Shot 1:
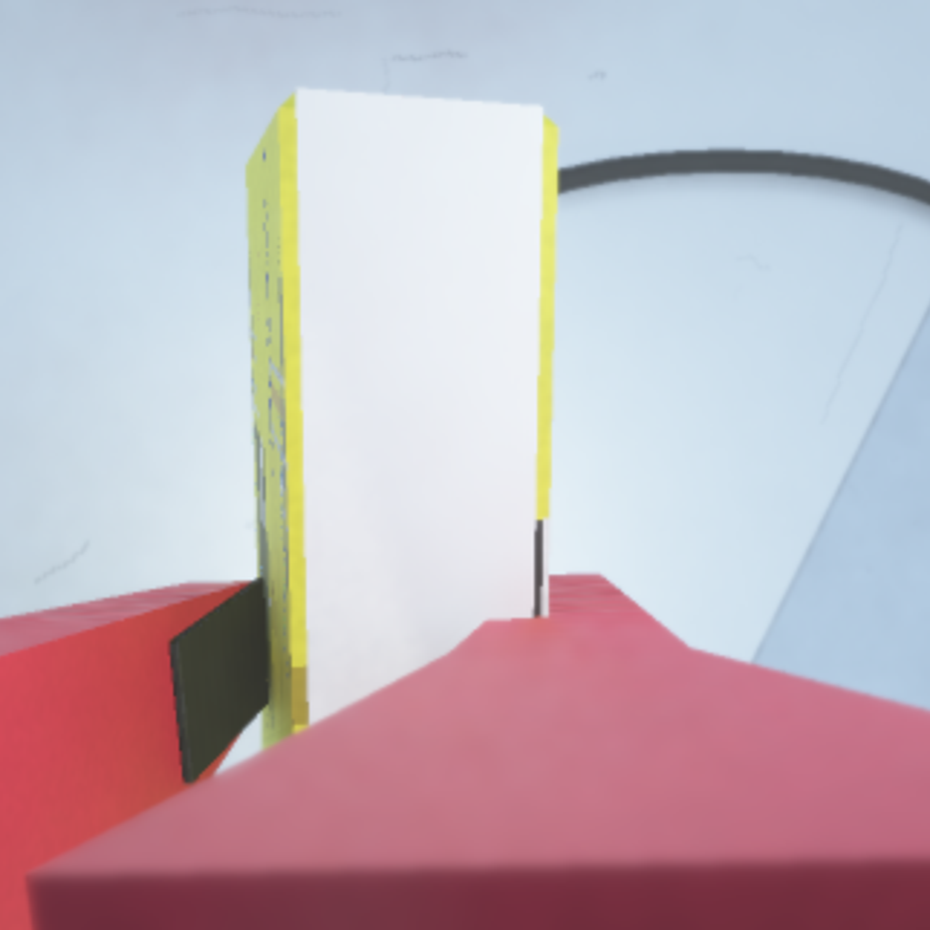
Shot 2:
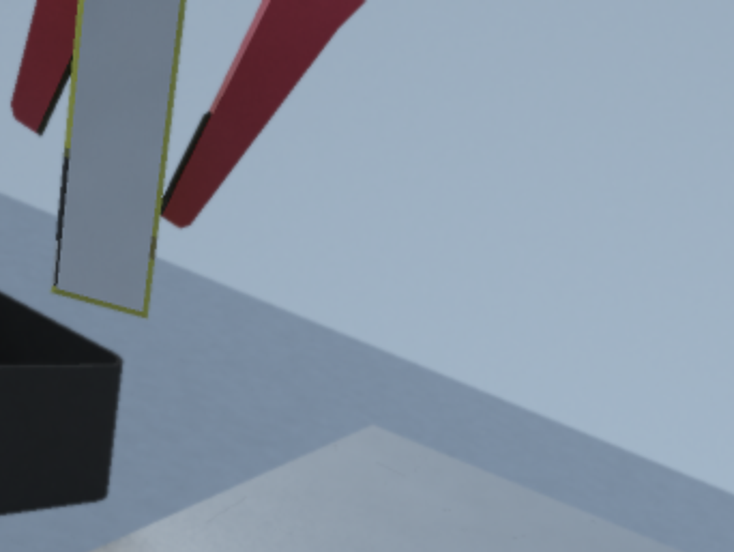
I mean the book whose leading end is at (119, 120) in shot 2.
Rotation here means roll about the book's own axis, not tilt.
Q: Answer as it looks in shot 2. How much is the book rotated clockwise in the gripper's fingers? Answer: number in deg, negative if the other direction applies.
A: -18
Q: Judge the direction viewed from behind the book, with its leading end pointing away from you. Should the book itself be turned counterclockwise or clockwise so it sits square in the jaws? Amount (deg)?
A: 18° counterclockwise
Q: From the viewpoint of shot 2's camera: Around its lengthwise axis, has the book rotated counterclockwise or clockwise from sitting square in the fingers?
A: Counterclockwise
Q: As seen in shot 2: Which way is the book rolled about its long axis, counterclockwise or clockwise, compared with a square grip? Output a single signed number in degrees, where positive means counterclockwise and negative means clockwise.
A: 18
